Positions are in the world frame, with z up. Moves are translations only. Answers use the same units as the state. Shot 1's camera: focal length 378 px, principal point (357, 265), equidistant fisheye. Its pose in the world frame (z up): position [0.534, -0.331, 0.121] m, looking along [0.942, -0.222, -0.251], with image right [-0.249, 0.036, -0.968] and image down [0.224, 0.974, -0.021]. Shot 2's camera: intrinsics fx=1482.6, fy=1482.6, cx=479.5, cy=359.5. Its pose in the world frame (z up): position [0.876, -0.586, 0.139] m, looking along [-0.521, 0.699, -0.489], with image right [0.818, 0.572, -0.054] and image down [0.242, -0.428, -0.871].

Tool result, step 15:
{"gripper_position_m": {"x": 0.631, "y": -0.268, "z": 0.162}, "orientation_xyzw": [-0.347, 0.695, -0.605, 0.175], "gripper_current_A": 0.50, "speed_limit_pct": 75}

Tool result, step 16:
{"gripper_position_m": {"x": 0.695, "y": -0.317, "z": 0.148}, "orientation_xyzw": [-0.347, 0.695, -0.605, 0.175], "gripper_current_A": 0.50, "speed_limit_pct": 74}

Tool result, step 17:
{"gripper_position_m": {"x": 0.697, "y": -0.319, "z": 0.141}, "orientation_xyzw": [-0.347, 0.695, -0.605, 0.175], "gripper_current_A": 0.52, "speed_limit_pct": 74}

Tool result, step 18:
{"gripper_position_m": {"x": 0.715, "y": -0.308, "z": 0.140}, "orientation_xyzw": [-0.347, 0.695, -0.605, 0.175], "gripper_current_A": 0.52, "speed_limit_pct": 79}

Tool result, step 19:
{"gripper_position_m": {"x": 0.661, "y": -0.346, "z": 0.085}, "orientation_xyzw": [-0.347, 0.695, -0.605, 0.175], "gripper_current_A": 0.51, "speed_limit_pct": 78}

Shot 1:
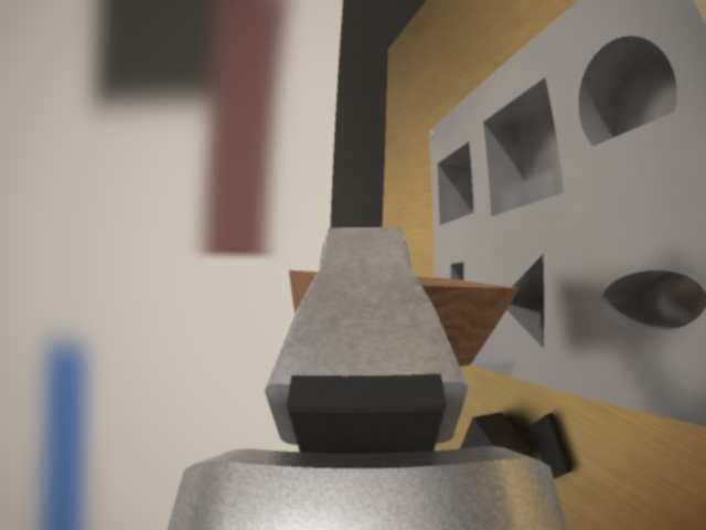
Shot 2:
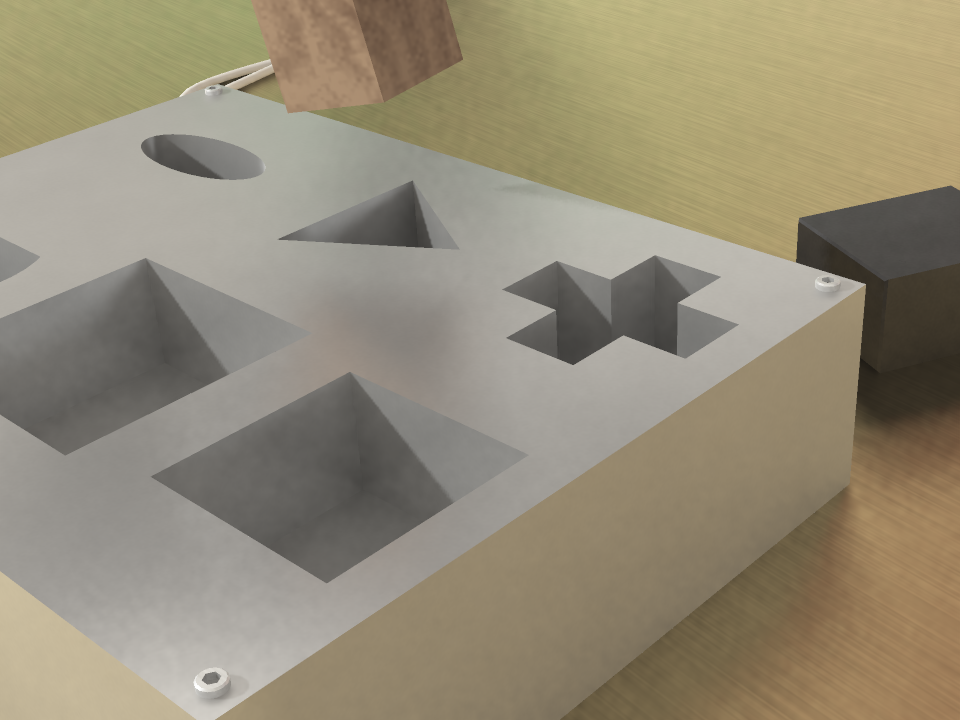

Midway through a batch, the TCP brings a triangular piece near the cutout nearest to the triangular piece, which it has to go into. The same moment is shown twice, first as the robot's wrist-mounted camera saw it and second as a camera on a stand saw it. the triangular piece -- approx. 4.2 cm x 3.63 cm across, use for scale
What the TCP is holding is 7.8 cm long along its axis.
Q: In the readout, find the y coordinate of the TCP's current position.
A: -0.346
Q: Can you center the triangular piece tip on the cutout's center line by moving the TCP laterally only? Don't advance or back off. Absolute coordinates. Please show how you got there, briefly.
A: Now at {"x": 0.661, "y": -0.346, "z": 0.085}
Move by {"x": 0.001, "y": -0.004, "z": 0.000}
x: 0.661 + 0.001 = 0.662
y: -0.346 - 0.004 = -0.350
z: 0.085 + 0.000 = 0.085
So: {"x": 0.662, "y": -0.350, "z": 0.085}
